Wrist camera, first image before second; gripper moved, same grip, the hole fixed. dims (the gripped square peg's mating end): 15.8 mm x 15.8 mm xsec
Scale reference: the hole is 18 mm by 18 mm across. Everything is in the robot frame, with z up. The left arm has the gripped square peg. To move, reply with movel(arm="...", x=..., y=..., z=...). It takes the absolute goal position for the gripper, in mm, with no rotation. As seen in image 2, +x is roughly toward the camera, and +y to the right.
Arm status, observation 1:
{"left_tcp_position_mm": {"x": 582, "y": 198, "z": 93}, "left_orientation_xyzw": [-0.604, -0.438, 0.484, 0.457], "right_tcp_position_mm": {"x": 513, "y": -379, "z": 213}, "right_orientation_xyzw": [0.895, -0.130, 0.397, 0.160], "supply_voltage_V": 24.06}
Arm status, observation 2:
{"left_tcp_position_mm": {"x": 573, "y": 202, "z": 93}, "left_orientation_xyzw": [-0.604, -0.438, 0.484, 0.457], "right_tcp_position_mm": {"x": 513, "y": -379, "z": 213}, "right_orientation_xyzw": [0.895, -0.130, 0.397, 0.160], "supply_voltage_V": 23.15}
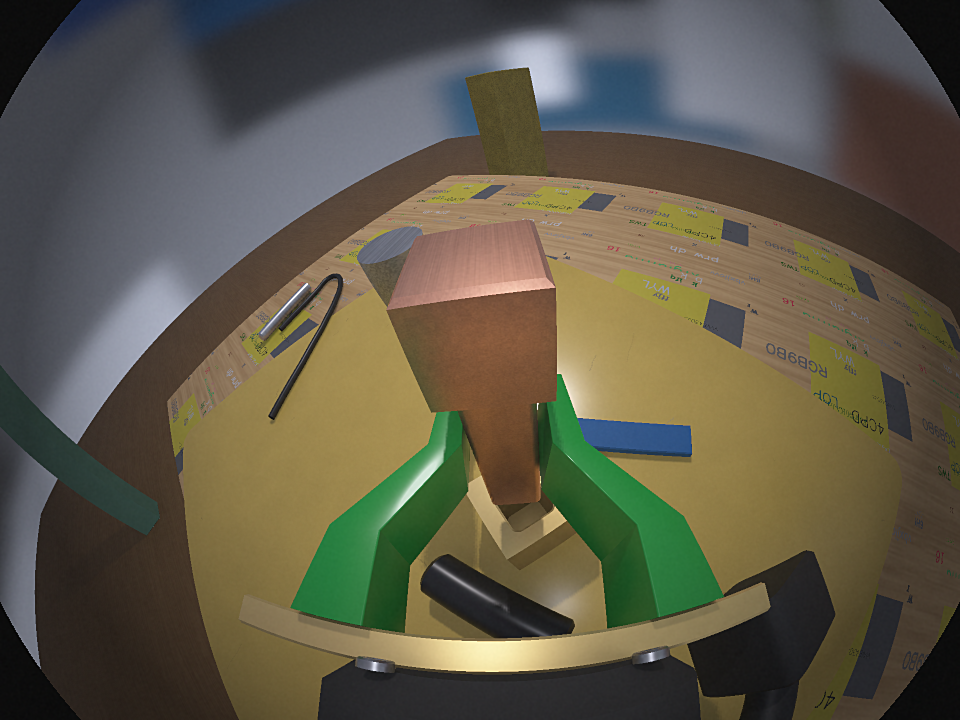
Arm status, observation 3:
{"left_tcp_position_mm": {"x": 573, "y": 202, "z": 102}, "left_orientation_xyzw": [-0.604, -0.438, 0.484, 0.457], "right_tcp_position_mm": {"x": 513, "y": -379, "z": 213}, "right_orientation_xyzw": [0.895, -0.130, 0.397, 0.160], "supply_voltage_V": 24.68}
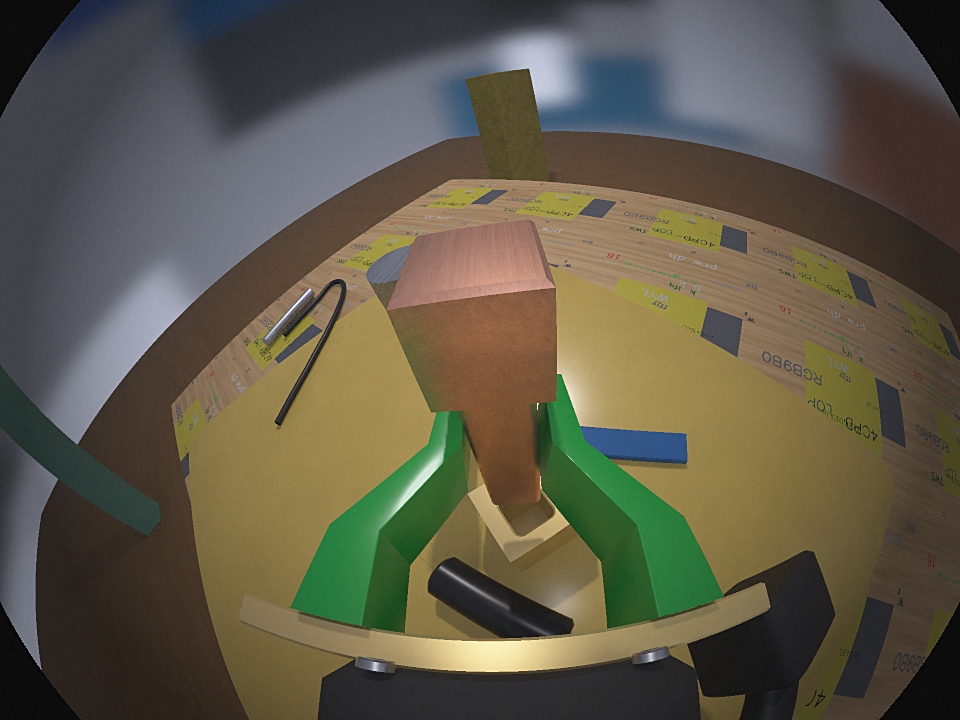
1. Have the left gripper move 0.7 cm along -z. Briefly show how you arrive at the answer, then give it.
Now at {"x": 573, "y": 202, "z": 102}
Move by {"x": 0, "y": 0, "z": -7}
x: 573 + 0 = 573
y: 202 + 0 = 202
z: 102 - 7 = 95
Final answer: movel(arm="left", x=573, y=202, z=95)
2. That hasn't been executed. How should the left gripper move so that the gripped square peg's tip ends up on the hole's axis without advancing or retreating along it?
movel(arm="left", x=573, y=202, z=102)
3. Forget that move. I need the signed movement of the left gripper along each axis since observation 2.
{"x": 0, "y": 0, "z": 9}
